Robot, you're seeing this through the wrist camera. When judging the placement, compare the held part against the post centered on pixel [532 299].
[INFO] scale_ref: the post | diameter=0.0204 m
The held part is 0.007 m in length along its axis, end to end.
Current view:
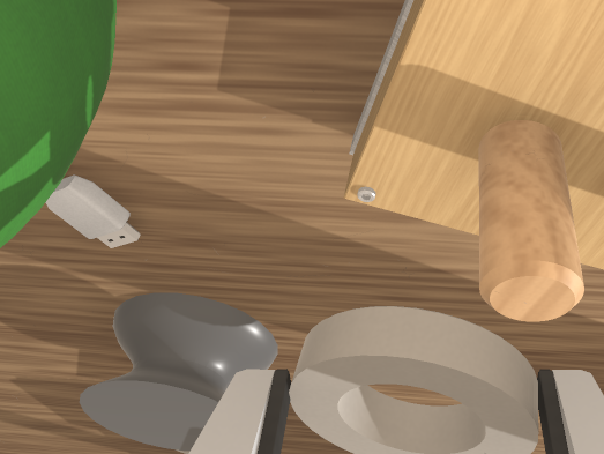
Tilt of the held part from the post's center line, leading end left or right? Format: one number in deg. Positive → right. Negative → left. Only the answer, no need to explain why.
4

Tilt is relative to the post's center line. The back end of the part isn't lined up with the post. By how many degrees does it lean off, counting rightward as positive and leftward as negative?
-4°

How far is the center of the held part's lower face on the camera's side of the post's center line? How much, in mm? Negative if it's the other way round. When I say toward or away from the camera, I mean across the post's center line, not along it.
11.4

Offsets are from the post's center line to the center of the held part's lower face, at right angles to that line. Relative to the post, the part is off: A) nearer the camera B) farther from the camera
A

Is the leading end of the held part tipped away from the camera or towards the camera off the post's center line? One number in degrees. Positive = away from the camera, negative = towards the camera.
2
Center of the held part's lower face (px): [418, 372]
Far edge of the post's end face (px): [529, 321]
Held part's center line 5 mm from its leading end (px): [413, 405]
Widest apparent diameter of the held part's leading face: 237 px
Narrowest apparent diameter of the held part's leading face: 114 px
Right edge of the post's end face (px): [574, 301]
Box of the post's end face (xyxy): [489, 276, 574, 321]
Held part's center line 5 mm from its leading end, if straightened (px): [415, 406]
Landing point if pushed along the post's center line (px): [426, 262]
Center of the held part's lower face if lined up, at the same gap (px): [540, 409]
